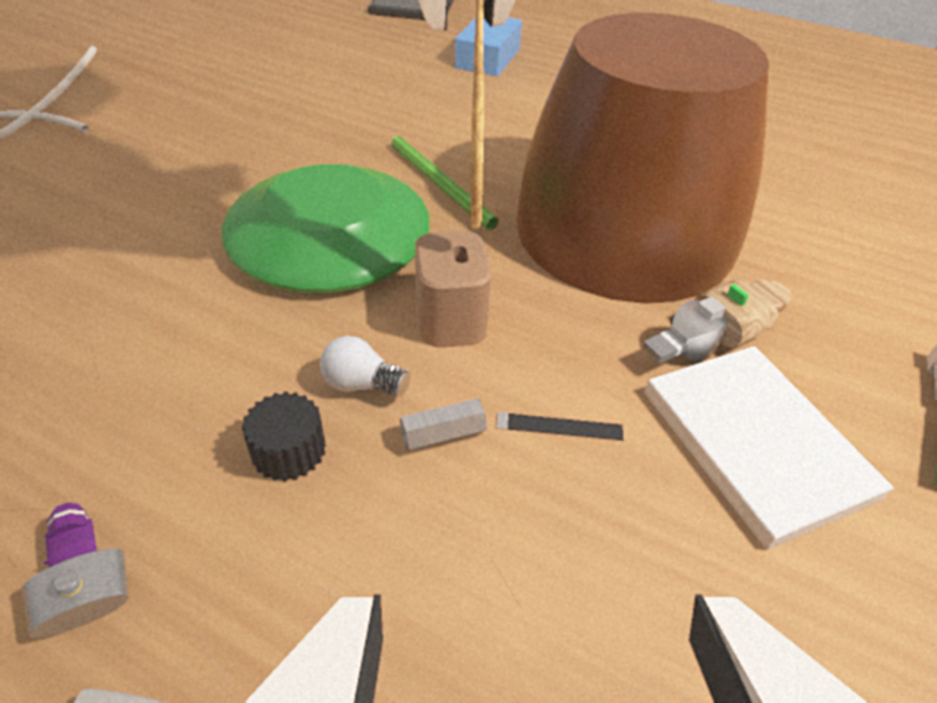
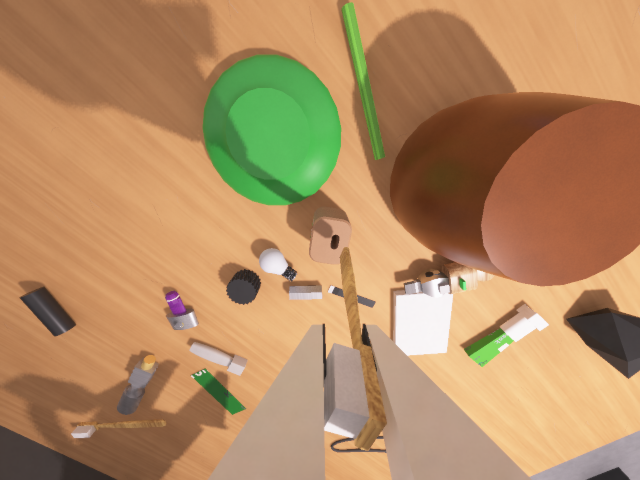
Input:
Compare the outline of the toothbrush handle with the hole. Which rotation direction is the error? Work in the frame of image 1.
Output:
Clockwise
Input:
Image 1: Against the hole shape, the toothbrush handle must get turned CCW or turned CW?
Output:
CCW
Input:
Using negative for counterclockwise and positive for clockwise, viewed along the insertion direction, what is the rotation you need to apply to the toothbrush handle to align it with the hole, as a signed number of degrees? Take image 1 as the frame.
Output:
-10°
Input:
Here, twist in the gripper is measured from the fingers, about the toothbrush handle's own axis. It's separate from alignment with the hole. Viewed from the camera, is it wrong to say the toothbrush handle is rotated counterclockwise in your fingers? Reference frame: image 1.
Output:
Yes
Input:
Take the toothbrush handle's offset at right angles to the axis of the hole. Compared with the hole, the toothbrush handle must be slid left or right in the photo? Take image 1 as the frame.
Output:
Left
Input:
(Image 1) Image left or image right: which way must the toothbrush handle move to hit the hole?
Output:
Image left
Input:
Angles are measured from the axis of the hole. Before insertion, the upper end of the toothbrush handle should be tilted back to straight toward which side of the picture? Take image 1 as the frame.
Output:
Right
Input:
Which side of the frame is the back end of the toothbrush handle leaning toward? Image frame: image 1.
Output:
Left
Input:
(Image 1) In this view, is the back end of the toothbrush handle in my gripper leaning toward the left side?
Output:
Yes
